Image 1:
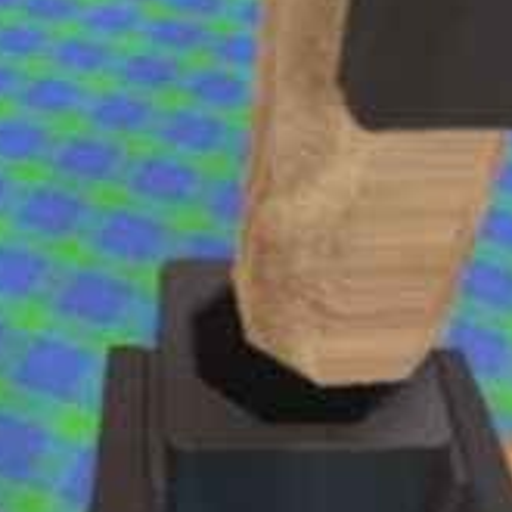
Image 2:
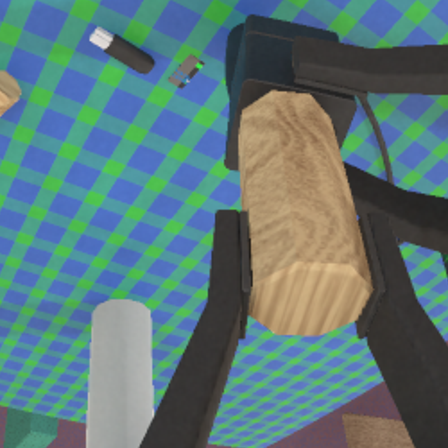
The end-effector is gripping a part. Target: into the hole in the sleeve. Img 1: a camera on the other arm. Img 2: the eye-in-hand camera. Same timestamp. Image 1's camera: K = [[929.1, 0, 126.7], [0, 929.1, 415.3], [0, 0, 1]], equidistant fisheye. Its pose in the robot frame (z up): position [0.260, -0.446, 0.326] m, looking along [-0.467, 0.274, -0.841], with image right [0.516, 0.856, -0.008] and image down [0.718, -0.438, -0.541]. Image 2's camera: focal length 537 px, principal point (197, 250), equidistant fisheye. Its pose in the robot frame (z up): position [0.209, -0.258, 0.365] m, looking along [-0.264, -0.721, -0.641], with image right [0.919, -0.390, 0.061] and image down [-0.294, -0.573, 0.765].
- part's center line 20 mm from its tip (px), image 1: (362, 205)
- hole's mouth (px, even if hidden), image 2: (288, 136)
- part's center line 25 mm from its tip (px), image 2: (291, 174)
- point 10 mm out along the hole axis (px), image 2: (289, 154)
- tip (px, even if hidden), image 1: (338, 308)
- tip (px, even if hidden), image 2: (283, 127)
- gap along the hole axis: 3.7 mm
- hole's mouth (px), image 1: (297, 341)
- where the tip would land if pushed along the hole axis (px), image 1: (334, 327)
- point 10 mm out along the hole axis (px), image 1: (306, 290)
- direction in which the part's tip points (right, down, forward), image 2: [0.02, -0.76, 0.65]
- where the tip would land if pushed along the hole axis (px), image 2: (283, 121)
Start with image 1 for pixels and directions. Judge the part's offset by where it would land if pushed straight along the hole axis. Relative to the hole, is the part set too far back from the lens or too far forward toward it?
Too far back from the lens, 4.9 mm.
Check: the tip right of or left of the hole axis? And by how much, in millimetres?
5.1 mm right
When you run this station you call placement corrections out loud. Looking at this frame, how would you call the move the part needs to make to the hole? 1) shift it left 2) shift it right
1
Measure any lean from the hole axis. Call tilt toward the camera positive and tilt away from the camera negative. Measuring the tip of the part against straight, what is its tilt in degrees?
-4°
